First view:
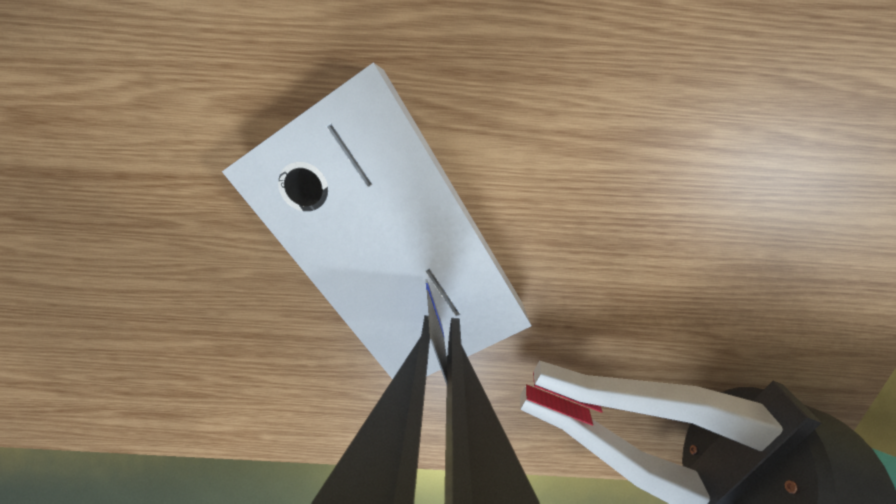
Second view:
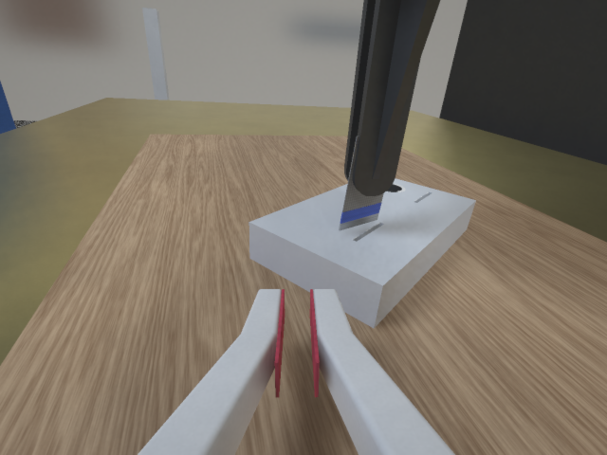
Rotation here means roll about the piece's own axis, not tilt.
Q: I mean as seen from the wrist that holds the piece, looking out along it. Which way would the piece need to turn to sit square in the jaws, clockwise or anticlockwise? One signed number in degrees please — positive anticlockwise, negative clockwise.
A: -21.1
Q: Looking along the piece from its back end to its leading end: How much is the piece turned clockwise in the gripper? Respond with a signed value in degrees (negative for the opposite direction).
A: -21.1
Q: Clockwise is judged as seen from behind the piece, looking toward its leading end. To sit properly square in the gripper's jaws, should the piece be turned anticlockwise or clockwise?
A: clockwise
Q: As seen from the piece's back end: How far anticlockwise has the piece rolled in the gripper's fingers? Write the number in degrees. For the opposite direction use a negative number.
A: 21.1
